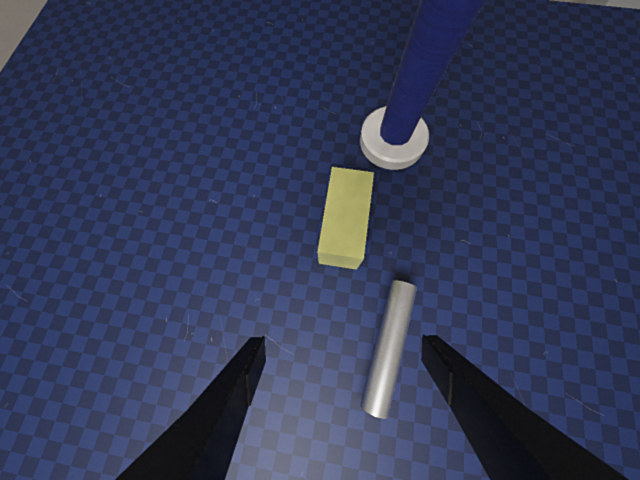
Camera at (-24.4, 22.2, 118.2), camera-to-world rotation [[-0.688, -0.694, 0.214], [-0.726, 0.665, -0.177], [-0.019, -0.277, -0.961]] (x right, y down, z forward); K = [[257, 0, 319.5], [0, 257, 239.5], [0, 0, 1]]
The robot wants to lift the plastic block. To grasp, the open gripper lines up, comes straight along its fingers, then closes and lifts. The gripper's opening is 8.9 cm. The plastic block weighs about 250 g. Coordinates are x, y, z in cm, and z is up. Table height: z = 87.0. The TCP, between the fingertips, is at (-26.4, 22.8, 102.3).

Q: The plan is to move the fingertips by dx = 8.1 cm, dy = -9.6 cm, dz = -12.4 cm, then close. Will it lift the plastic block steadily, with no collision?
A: Yes

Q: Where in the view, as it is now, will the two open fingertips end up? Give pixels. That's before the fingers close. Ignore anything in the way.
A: (307, 220) and (383, 219)

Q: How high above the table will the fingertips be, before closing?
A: 2.9 cm

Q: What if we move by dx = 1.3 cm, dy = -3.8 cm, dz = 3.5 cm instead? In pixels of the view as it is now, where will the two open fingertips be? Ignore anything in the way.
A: (292, 279) and (479, 276)

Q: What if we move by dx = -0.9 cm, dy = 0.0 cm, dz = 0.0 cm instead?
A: (275, 361) and (434, 360)

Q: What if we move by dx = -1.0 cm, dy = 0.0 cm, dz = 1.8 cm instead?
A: (269, 368) and (449, 367)

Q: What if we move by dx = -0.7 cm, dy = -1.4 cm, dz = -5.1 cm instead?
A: (300, 333) and (417, 332)

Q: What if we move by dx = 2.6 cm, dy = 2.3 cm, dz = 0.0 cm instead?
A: (206, 342) and (360, 341)

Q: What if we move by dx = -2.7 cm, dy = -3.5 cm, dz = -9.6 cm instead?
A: (335, 330) and (431, 329)

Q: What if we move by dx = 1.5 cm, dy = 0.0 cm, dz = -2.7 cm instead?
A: (260, 326) and (389, 324)

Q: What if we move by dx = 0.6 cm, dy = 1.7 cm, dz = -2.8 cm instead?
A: (249, 355) and (382, 354)
